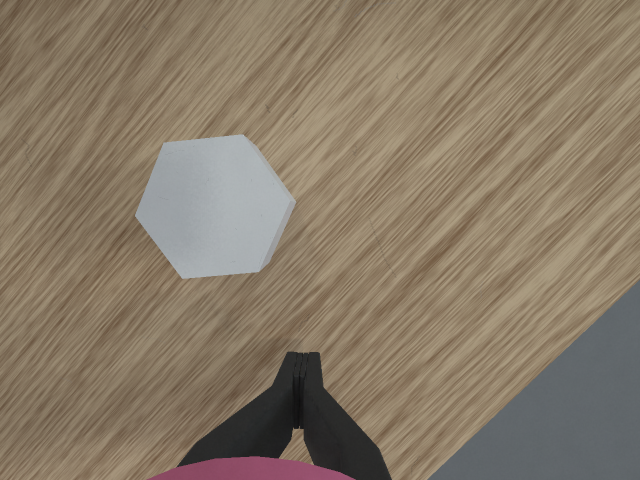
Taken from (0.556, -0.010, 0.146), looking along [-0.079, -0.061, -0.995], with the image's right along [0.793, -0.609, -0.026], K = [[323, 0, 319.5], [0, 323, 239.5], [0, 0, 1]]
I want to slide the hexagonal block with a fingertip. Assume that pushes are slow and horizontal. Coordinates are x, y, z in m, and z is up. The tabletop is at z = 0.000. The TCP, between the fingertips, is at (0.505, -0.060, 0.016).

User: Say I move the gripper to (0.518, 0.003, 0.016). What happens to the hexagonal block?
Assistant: It slides along with almost no turn.
